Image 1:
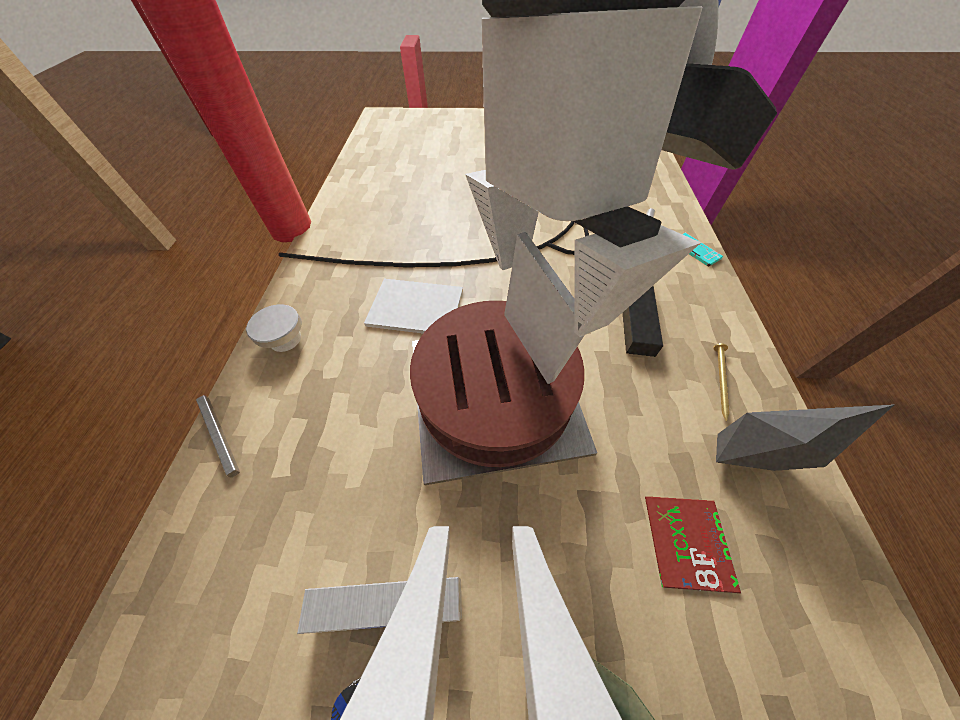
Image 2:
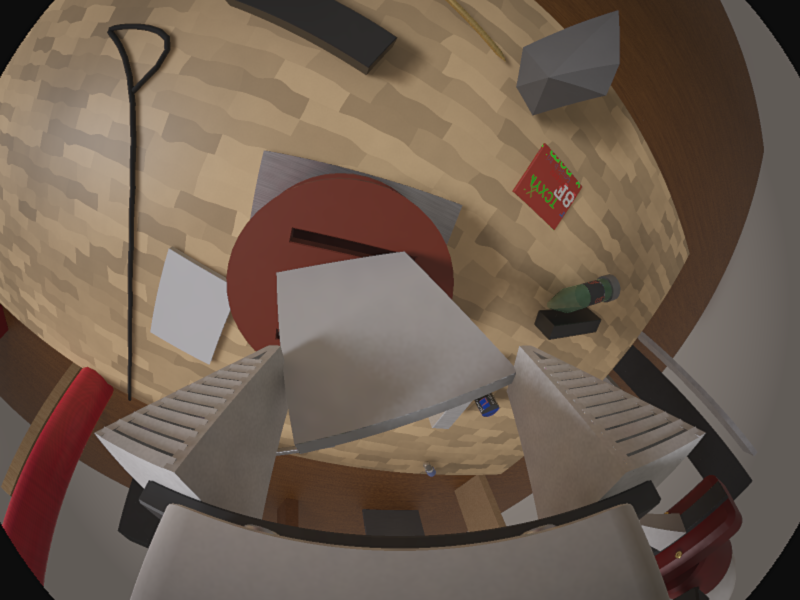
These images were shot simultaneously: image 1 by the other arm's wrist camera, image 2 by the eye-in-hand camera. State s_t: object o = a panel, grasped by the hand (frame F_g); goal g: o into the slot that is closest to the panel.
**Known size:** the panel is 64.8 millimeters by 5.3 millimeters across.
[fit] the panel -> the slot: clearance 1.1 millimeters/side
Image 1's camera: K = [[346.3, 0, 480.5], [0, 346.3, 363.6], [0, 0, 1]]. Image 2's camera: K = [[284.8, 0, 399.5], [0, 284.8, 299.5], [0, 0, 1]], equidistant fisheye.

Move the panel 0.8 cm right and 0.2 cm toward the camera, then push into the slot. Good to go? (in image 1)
No. Swing the panel's back end 4° left and 11° away from the camera, pivoting on its leading end. Roll it 18° clockwise, as seen from its back end. Then make that move, and push it straight in.
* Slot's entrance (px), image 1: [536, 357]
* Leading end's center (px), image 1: [528, 346]
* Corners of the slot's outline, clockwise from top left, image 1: [521, 325], [530, 324], [553, 394], [543, 396]
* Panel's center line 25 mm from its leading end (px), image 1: [533, 331]
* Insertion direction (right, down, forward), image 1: [0.01, 0.55, 0.83]
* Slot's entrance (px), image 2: [354, 249]
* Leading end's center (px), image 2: [342, 265]
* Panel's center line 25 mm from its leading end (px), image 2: [355, 291]
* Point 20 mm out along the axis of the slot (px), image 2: [356, 263]
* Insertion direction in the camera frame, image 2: [-0.19, -0.49, 0.85]
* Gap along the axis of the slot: 1.0 cm
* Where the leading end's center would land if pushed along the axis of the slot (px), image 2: [342, 258]
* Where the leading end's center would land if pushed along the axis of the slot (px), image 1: [526, 354]
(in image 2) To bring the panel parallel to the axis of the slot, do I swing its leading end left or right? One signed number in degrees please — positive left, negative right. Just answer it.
-11
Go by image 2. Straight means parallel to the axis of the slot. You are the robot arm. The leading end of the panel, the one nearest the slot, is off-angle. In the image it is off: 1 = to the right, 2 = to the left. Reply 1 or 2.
2
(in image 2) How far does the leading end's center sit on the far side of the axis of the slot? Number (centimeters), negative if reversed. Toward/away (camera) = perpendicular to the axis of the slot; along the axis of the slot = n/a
0.5
